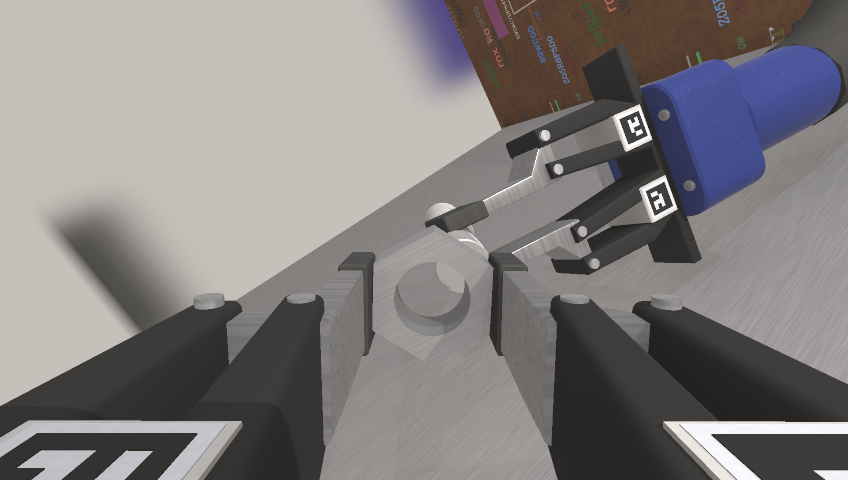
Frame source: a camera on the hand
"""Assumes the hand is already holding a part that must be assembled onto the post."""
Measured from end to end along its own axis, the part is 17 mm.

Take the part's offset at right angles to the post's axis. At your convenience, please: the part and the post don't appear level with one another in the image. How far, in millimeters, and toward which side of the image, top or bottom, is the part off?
Toward the bottom, 2.6 mm

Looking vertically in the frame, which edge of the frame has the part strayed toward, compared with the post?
The bottom edge

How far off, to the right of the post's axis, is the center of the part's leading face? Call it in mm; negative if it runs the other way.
-11.1

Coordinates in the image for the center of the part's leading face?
(431, 284)

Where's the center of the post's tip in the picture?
(463, 267)

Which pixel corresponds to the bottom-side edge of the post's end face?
(463, 293)

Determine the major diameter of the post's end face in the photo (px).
54 px

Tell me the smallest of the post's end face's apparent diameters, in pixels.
52 px

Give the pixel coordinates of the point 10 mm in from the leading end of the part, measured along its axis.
(431, 292)

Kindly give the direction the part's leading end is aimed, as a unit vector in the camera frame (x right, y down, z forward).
[0.00, -0.14, 0.99]

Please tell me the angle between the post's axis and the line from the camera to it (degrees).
13 degrees

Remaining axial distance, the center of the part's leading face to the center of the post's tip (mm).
Hard to tell when looking along the axis: probably 9 to 25 mm. A look from the side would help.

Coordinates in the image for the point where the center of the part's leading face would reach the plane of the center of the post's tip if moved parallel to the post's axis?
(430, 274)

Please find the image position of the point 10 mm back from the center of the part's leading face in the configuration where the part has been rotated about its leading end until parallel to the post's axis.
(431, 292)
